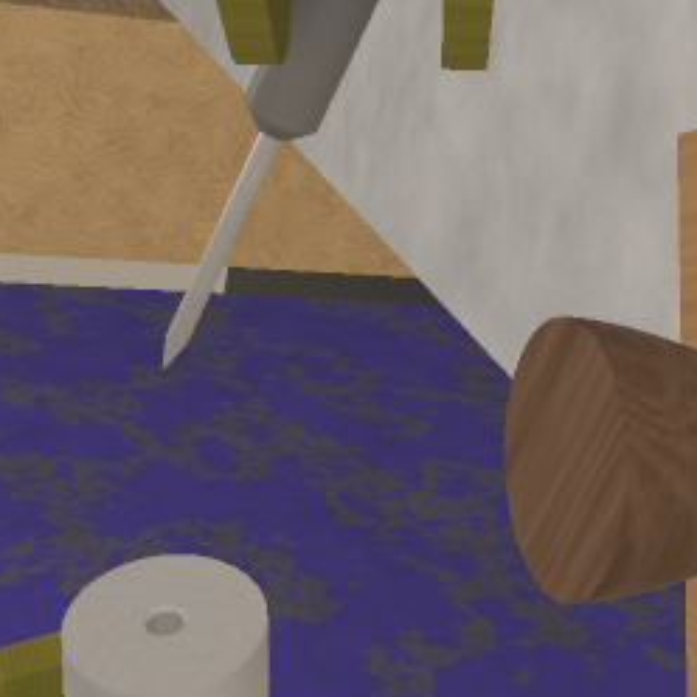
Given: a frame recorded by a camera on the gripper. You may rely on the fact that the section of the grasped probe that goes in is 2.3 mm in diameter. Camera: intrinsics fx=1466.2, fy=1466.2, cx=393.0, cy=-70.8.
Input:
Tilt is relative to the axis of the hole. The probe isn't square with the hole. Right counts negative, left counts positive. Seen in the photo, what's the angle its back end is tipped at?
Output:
-23.6°
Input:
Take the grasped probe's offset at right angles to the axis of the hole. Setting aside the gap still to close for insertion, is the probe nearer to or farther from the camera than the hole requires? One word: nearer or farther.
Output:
farther
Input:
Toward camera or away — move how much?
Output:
36.8 mm toward the camera.
